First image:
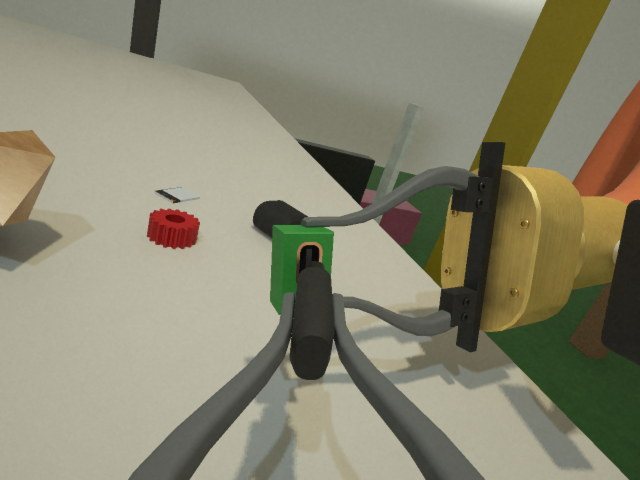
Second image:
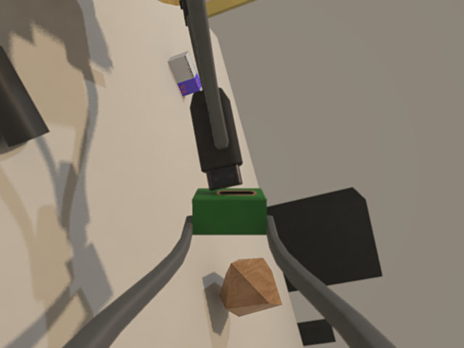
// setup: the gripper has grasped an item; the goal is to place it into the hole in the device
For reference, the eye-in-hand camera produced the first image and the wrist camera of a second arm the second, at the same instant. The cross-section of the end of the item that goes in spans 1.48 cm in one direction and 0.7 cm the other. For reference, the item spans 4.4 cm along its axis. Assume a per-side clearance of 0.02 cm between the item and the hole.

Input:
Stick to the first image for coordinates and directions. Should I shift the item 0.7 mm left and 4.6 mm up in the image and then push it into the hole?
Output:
No. Swing the item's back end 18 degrees right and 10 degrees up in the image, pivoting on its tip. Turn it 2 degrees counterclockwise, as seen from its back end. Then make that move, and slide it straight in.
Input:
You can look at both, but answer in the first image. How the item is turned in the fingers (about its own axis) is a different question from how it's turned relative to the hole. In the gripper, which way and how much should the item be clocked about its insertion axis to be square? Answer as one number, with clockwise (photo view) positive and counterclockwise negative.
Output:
-6°
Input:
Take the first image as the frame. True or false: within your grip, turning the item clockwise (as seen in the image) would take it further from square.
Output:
True
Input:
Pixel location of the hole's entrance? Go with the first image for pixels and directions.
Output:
(309, 265)
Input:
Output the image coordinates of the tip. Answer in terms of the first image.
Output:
(313, 279)
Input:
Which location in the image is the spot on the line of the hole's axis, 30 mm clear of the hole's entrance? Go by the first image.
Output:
(339, 291)
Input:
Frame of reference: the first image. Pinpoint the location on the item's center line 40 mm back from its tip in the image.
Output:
(311, 348)
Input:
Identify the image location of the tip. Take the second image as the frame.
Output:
(226, 187)
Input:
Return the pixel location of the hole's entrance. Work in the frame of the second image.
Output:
(236, 192)
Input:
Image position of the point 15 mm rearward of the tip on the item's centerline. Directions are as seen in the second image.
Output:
(219, 154)
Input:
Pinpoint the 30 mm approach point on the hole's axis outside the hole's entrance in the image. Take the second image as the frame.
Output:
(236, 123)
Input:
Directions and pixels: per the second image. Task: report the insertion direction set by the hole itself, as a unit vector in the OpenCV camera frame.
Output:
[0.00, 0.99, 0.16]
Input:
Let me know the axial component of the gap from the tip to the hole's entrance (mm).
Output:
2.7 mm
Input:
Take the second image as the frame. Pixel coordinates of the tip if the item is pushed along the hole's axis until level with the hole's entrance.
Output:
(226, 193)
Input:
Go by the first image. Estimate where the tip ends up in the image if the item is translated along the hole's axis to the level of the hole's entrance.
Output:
(310, 277)
